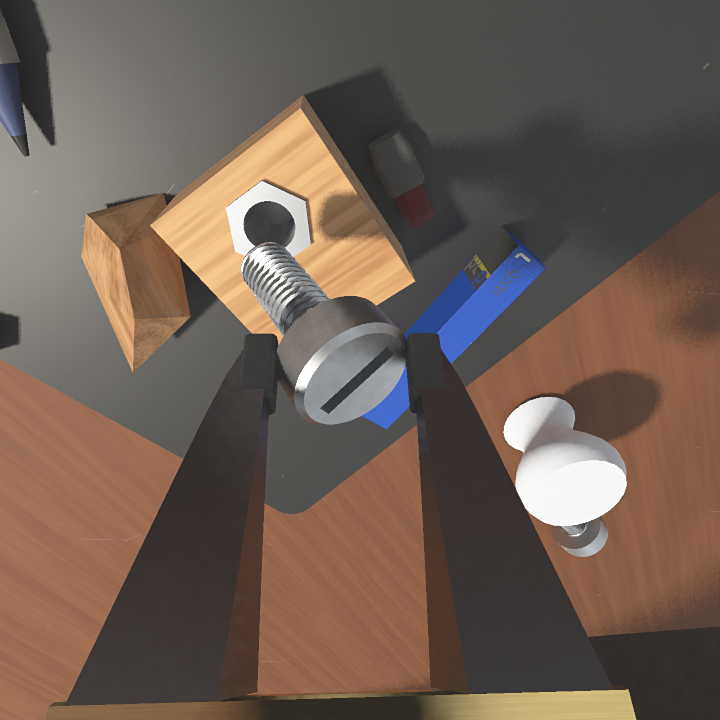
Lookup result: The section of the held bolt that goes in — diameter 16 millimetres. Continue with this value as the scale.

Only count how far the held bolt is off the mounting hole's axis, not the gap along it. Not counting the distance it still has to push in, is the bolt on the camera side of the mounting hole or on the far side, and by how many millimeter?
On the far side, 3 mm.

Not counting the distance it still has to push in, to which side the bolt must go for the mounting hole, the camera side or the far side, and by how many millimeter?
To the camera side, 3 mm.

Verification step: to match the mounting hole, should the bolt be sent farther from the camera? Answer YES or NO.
NO

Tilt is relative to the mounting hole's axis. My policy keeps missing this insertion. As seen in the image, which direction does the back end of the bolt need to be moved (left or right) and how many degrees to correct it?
Left, 29 degrees

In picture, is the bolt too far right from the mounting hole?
Yes
